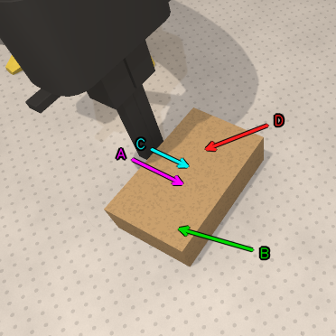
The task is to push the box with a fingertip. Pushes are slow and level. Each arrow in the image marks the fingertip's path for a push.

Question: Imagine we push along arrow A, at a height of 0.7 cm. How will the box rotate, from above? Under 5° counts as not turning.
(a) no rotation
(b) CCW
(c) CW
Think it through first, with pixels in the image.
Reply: The push goes from (133, 159) to (181, 183).
In the image, it goes mostly right.
The center of mass is at (191, 181). Projected to the push's height, it's at (193, 187).
The push's line passes through the center of mass.
Pushing right, through the center of mass, slides it with almost no turn.
Answer: a
